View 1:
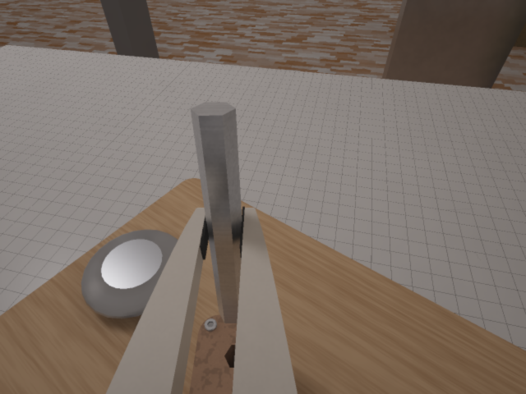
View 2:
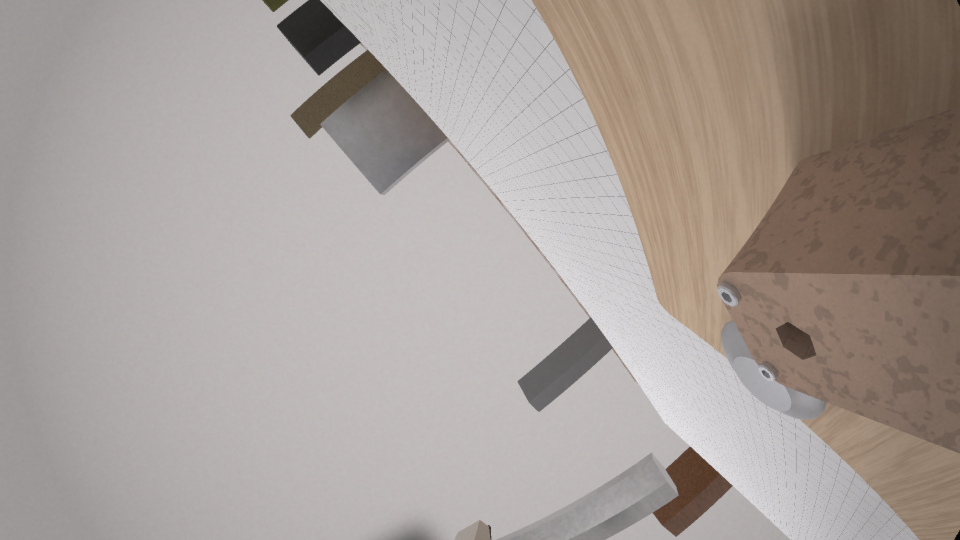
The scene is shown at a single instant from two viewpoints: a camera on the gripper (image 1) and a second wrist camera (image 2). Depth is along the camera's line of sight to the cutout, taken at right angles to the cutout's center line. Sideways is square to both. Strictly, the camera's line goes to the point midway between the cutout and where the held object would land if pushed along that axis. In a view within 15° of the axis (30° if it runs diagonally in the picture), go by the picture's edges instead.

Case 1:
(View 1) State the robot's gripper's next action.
Tilt the grasped peg's rear end 2.1° left and 9.5° toward the camera, pivoting on its tip. Move the grasped peg 1 mm left and 3 mm toward the camera. Then slide it straight in.
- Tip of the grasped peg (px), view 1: (233,312)
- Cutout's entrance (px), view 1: (236,356)
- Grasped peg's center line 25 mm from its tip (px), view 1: (228,264)
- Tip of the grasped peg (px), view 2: (665,473)
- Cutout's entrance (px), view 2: (795,341)
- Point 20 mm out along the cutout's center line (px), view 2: (735,421)
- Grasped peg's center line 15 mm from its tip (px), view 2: (597,516)
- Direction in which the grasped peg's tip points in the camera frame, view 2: [0.74, -0.65, -0.17]
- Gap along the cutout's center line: 36 mm
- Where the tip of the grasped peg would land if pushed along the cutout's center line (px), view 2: (784,336)
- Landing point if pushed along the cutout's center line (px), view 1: (238,349)
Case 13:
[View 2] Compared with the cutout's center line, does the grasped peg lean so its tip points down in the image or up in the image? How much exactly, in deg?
Down, 7.1°
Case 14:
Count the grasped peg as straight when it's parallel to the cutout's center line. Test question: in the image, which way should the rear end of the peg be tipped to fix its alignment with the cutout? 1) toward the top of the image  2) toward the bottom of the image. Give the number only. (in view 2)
2
